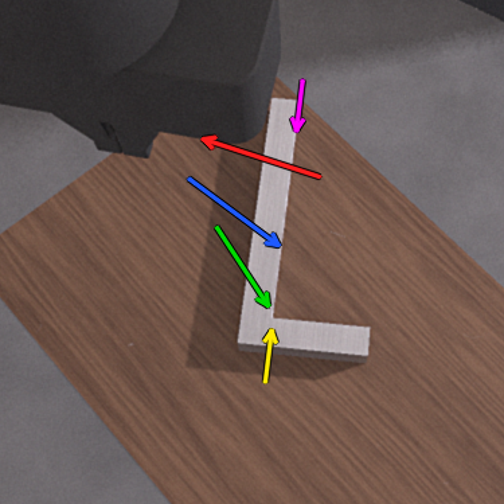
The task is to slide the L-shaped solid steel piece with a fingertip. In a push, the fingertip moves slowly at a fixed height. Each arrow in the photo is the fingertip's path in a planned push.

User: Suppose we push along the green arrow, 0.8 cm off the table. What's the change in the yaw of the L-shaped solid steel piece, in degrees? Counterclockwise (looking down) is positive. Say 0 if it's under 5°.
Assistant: 12
